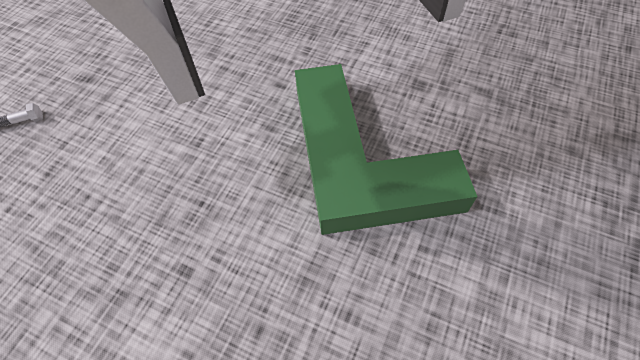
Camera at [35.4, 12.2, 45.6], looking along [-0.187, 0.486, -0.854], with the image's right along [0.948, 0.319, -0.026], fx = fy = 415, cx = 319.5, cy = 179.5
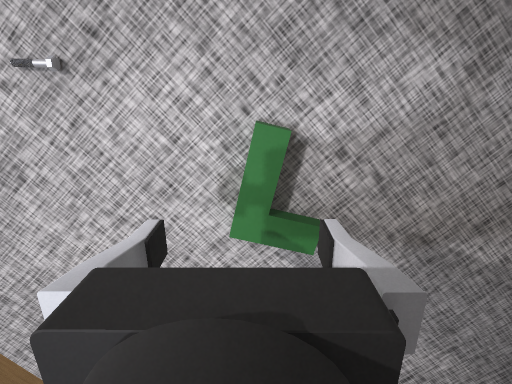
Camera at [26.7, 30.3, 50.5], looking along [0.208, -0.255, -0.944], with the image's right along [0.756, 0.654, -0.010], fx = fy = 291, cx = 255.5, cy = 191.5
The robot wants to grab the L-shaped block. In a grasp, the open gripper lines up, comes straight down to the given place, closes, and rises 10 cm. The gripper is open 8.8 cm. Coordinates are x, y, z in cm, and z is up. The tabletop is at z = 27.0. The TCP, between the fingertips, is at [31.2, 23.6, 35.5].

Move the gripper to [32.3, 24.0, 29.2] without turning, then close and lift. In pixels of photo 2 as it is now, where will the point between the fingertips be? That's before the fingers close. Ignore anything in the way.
[260, 204]

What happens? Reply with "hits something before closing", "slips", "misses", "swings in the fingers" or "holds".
misses
